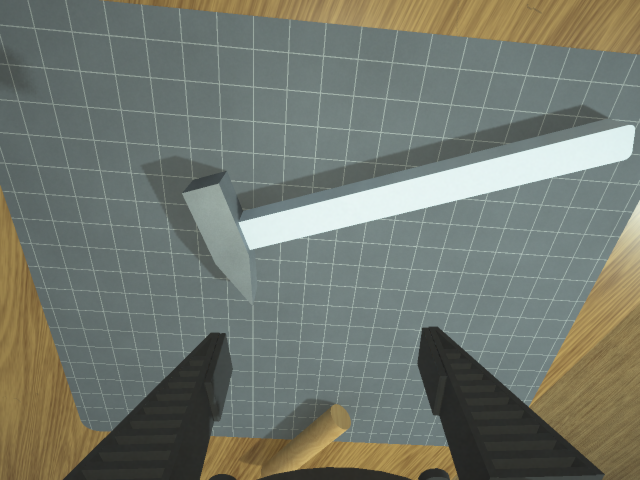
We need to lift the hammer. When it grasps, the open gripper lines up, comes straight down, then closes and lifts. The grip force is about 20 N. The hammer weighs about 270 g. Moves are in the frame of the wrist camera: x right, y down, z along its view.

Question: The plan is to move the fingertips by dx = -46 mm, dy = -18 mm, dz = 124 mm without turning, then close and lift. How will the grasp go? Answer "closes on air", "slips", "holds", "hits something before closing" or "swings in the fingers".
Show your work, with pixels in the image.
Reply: Open fingertips: (203, 263) and (293, 261)
Their height above the table: 11 mm
Way in: clear.
The fingers overlap it by 10 mm from their tips.
Width at the pads: 20 mm
Once gripped, the pads press on it about 10° from head-on.
Weight: about 270 g
Center of mass: (255, 225), 28 mm horizontally from the middle of where it's gripped
The pads can hold that.
Answer: holds
